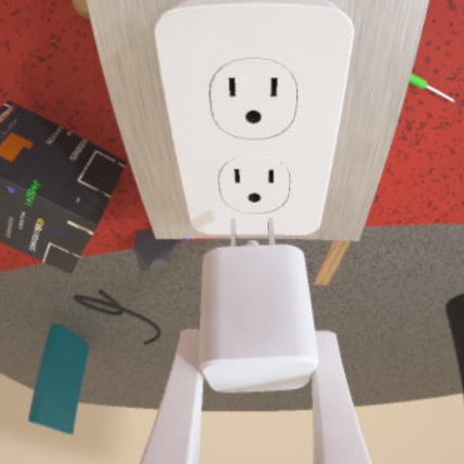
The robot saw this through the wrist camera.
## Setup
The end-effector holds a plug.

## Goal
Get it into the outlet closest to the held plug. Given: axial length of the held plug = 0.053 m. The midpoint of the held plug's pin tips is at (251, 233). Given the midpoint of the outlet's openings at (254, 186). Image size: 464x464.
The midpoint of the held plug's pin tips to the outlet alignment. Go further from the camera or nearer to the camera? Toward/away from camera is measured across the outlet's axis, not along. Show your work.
Tip at (251, 233), outlet at (254, 186)
Gap along the axis ≈ 19.3 mm
Pushed straight in, it lands at (253, 197)
Its miss has a component of 11.0 px further from the camera
Scale that way ≈ 1.91 px/mm
Offset = 11.0 / 1.91 = 5.8 mm
=> Nearer
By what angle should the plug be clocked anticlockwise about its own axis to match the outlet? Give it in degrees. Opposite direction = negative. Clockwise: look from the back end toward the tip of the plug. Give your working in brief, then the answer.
Across its tip, its midline runs from (232, 234) to (271, 232)
Matched to the outlet, that would run from (232, 234) to (271, 232)
So it's rolled about 0°
=> 0
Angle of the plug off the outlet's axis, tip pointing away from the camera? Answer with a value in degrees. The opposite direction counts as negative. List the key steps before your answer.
If it were straight, the plug would be seen about 48° from end-on
It's seen about 49° from end-on
Its back end leans 49 - 48 = 1° further from the camera, so its tip points nearer to the camera
=> -1
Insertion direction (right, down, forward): [0.01, -0.85, 0.52]
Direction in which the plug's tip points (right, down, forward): [-0.06, -0.87, 0.50]
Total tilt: 4°
